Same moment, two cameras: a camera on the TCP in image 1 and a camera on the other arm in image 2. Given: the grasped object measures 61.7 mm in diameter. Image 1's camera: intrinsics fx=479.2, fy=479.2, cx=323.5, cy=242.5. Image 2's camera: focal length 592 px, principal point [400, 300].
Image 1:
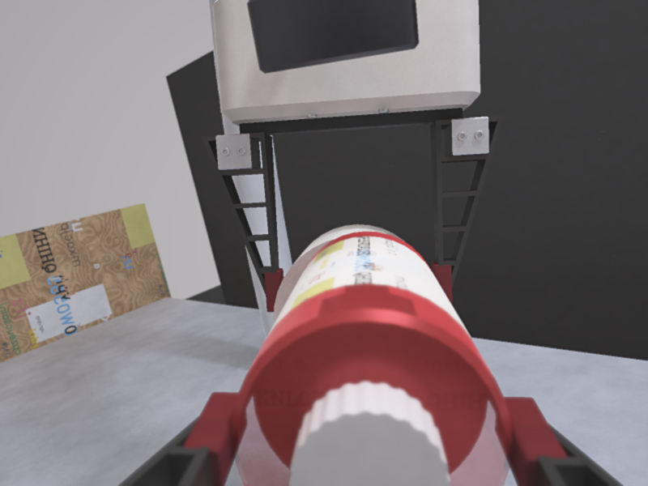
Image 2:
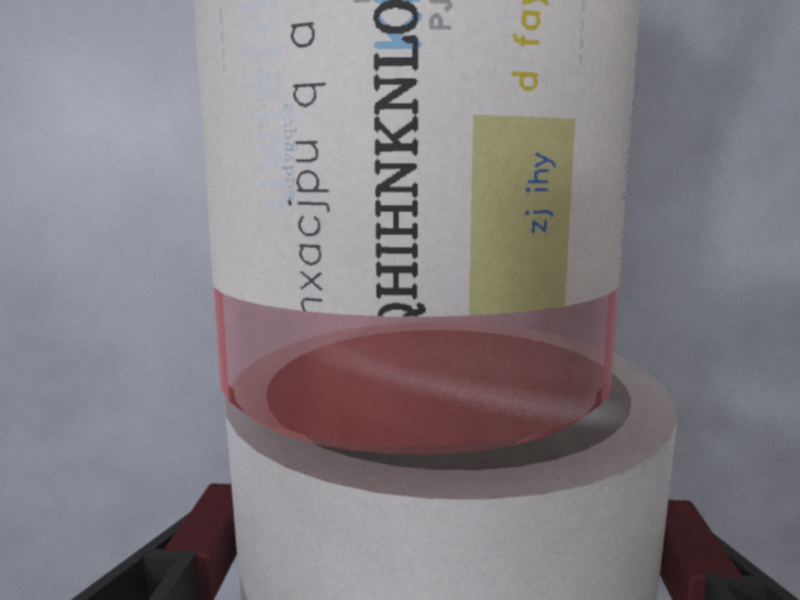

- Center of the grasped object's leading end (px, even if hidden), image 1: [366, 297]
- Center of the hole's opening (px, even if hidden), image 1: [357, 319]
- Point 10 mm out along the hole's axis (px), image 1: [356, 326]
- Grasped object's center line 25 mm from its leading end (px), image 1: [366, 315]
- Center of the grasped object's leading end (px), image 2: [414, 374]
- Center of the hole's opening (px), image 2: [444, 380]
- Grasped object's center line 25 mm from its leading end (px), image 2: [414, 223]
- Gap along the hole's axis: 5.4 mm
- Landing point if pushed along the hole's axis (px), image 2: [414, 404]
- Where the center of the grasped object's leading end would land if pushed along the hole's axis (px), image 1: [366, 295]
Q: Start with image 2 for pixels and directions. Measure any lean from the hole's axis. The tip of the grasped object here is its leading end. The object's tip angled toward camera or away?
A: toward
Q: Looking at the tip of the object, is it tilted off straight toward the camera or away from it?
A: Toward
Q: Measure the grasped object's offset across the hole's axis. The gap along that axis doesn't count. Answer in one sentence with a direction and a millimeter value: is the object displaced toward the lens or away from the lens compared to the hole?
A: It is displaced 11.5 mm toward the lens.
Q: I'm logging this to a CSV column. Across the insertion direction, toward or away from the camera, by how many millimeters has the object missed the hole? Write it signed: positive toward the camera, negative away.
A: 11.5
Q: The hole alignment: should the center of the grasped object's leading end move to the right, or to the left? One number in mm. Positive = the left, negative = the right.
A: -5.4
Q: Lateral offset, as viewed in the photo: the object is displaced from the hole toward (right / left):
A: Left
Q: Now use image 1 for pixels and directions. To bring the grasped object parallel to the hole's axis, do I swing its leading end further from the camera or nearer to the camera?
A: Further
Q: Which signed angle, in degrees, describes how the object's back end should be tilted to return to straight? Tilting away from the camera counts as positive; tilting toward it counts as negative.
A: -2°
